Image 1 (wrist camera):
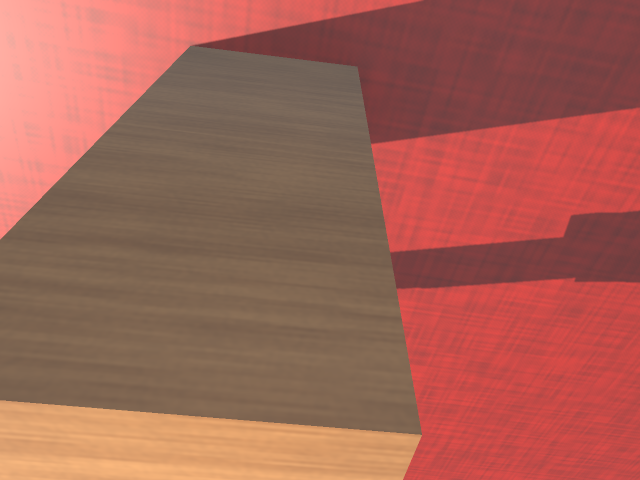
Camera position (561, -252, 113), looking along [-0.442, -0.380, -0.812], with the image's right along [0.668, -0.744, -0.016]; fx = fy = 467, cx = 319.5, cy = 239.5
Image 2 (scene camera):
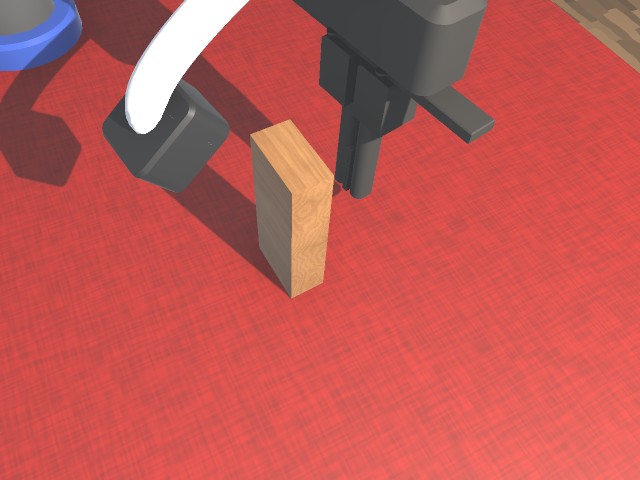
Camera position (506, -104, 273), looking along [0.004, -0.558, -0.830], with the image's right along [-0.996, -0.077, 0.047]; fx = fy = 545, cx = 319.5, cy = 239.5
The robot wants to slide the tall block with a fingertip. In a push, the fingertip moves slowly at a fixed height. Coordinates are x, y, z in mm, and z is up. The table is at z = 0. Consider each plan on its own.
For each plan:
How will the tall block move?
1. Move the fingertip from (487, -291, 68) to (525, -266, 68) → It starts to tip over.
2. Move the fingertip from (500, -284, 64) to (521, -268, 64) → It starts to tip over.
